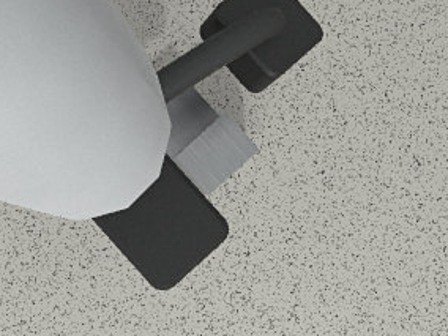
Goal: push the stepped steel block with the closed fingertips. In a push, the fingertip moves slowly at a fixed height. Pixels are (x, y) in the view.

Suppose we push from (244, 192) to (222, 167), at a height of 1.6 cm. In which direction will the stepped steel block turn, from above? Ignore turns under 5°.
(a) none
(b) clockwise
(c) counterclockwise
a
